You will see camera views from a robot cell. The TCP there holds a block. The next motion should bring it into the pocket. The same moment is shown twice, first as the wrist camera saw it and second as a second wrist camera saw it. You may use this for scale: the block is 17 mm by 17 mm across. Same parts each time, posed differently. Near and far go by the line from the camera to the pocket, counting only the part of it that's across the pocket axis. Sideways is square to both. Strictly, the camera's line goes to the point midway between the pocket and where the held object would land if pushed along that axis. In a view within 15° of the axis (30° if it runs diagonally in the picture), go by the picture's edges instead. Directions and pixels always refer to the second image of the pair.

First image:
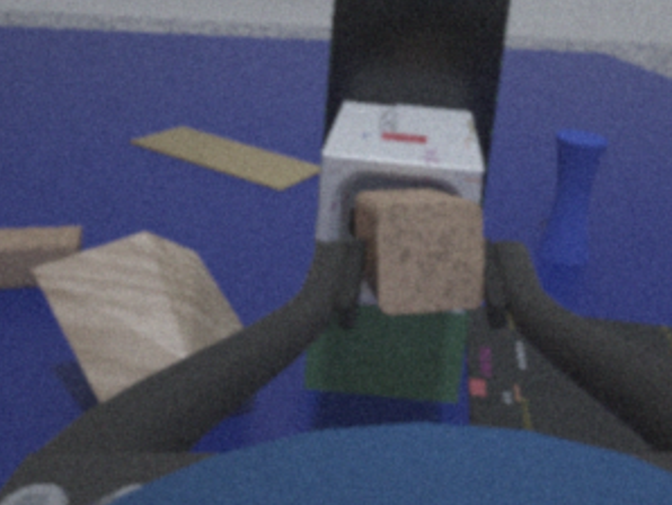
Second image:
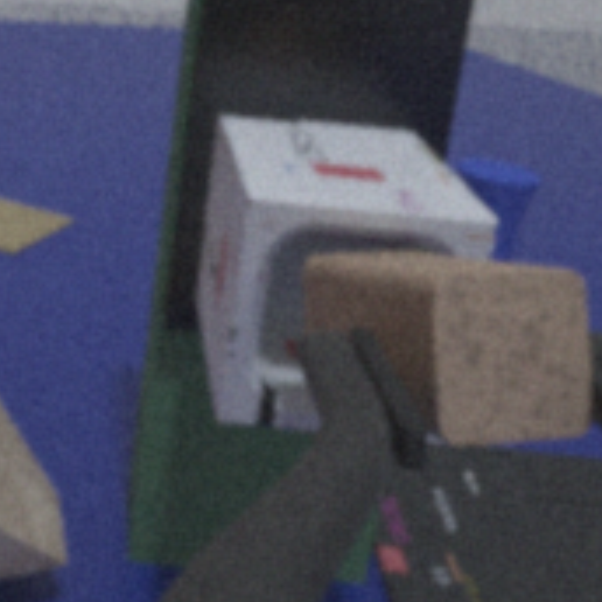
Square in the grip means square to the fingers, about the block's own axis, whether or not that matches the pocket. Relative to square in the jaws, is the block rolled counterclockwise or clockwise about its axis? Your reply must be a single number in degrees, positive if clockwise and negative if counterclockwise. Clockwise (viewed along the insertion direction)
-1.7
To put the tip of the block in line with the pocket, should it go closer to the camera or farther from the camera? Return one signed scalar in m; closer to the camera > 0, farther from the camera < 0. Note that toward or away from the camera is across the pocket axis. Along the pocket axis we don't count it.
-0.002
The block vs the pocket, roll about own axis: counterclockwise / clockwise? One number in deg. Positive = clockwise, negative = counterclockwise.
-6.0
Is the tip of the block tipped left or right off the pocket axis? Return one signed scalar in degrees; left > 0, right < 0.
17.8
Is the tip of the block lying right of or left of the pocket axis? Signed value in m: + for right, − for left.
0.002
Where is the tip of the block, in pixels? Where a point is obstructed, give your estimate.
x=364, y=317
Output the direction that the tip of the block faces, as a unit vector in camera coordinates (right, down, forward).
[-0.18, 0.09, 0.98]
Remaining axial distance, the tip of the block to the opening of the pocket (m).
0.004 m

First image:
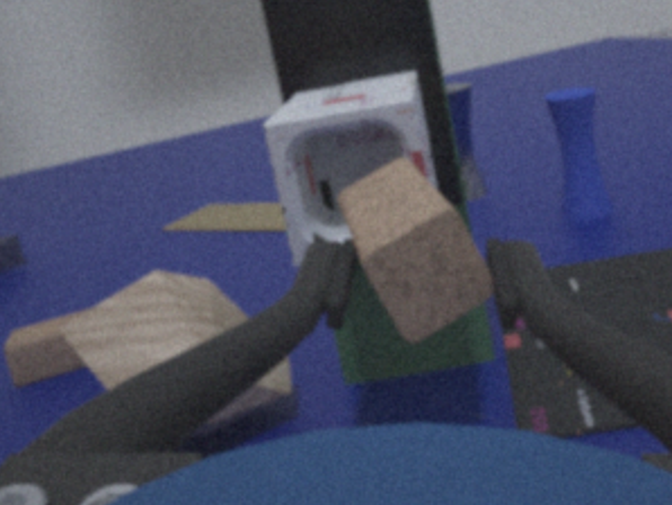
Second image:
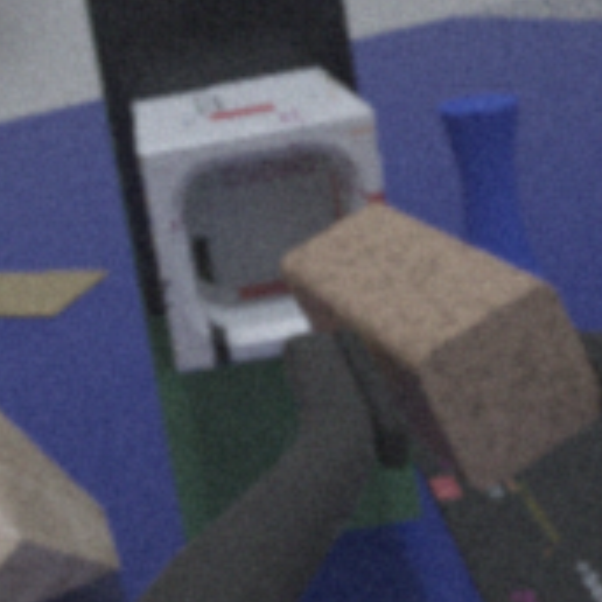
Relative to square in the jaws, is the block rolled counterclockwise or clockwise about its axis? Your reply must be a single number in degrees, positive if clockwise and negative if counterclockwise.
-28.0
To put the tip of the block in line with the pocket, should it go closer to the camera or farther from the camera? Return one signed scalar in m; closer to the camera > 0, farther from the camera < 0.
0.006
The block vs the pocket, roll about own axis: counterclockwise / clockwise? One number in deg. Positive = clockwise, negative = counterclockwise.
-17.4
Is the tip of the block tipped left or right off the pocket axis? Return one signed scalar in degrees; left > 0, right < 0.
11.9
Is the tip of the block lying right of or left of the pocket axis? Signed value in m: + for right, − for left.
0.007
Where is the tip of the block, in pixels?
x=355, y=281
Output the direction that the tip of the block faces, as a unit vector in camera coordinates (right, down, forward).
[-0.21, -0.12, 0.97]
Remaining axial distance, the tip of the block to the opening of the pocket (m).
0.013 m

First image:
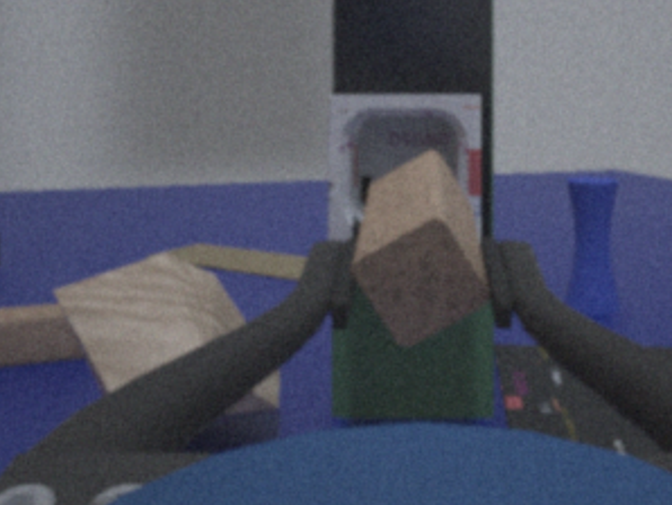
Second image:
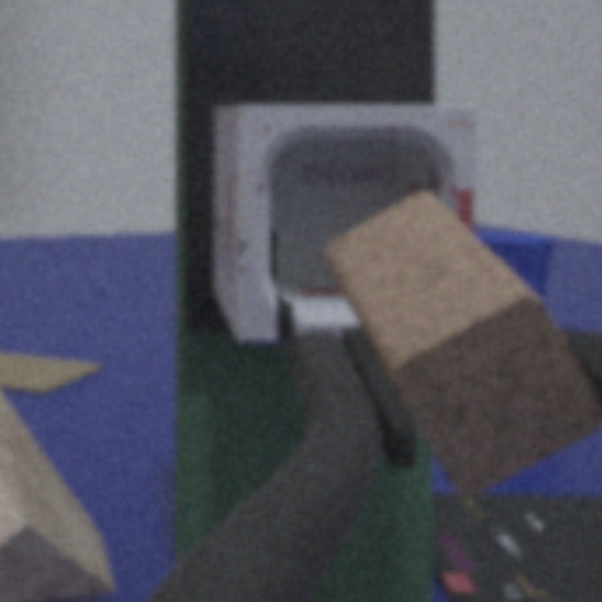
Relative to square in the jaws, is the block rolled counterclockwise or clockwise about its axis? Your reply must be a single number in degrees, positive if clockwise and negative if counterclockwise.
-30.7
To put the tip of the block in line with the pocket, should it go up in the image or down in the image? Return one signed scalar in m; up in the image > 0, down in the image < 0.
0.005
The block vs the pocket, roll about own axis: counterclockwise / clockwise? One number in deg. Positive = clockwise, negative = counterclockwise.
-30.7
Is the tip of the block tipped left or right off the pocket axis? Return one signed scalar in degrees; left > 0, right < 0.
0.6
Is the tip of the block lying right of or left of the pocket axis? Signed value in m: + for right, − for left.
0.004
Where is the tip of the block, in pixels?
x=403, y=269
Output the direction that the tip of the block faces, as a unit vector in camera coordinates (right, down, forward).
[0.00, -0.19, 0.98]
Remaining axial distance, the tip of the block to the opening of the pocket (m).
0.011 m

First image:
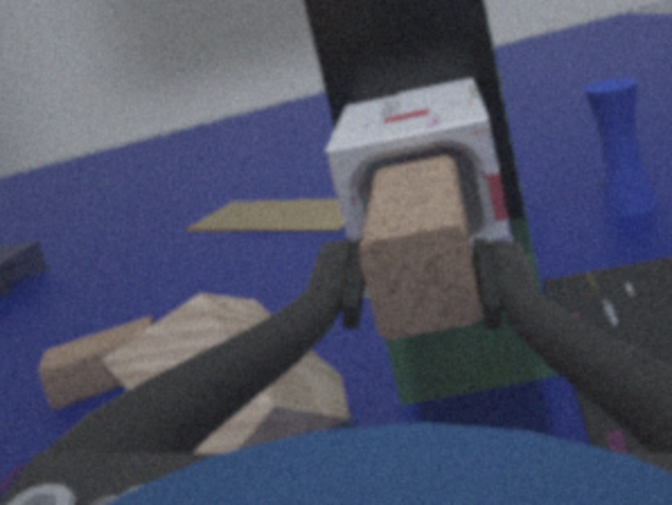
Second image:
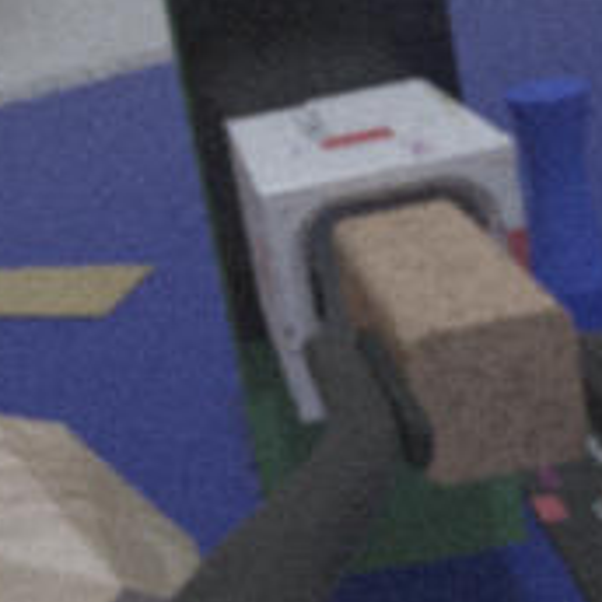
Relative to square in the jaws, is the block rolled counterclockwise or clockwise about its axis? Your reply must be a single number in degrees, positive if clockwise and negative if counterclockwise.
-11.9
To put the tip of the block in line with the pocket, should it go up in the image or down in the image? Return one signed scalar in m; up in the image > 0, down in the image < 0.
-0.002
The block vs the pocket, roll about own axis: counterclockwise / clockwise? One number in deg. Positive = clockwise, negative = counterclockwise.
0.0
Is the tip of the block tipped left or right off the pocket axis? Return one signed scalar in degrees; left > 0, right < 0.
0.0
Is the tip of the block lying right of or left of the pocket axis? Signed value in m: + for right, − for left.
0.000
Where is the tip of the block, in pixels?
x=403, y=269
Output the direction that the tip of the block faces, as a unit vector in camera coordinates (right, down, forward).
[0.00, -0.19, 0.98]
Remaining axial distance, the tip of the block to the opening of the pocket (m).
0.000 m

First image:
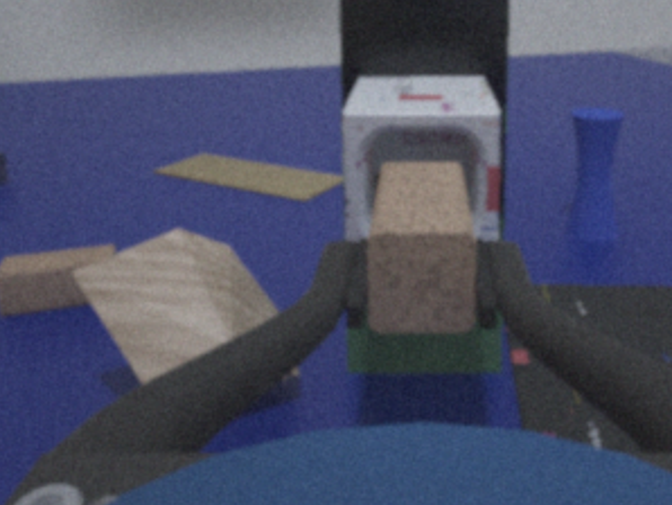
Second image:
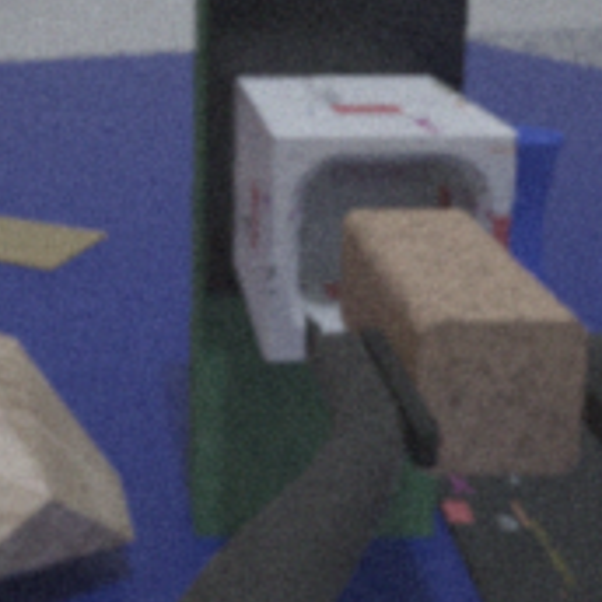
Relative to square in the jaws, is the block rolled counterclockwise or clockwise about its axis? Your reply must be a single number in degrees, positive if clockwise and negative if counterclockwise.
0.0
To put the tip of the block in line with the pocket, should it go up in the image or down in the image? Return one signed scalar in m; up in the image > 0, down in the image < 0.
0.000
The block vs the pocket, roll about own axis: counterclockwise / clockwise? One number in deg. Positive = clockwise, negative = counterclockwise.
0.0
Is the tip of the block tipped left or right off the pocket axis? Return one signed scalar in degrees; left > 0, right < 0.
0.0
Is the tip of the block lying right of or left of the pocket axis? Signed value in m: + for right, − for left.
0.000
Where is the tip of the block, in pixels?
x=404, y=269
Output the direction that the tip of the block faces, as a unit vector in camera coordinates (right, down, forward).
[0.00, -0.19, 0.98]
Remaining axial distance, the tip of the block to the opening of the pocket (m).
0.008 m
